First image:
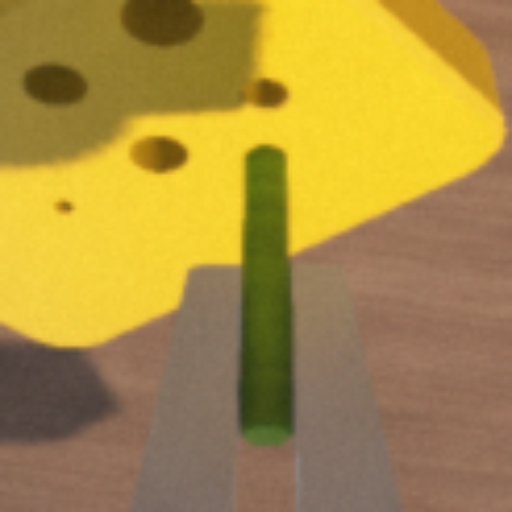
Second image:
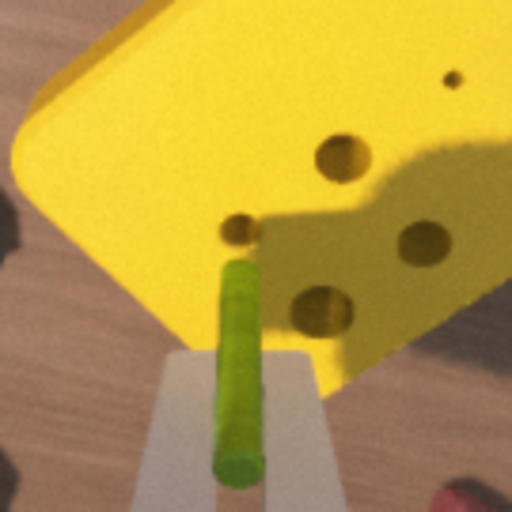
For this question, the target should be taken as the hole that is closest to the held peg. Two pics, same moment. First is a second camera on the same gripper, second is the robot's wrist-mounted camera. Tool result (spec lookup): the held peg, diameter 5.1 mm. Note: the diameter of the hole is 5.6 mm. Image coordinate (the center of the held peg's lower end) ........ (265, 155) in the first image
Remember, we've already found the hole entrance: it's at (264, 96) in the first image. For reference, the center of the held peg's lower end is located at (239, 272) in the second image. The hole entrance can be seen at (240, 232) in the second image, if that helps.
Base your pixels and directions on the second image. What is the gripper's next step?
It's lined up and straight, so slide it straight in.
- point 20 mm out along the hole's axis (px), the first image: (264, 245)
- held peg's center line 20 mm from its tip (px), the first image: (266, 323)
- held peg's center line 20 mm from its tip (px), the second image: (239, 390)
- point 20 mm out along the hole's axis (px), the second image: (240, 333)
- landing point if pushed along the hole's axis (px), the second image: (239, 232)
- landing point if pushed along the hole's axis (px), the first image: (265, 96)
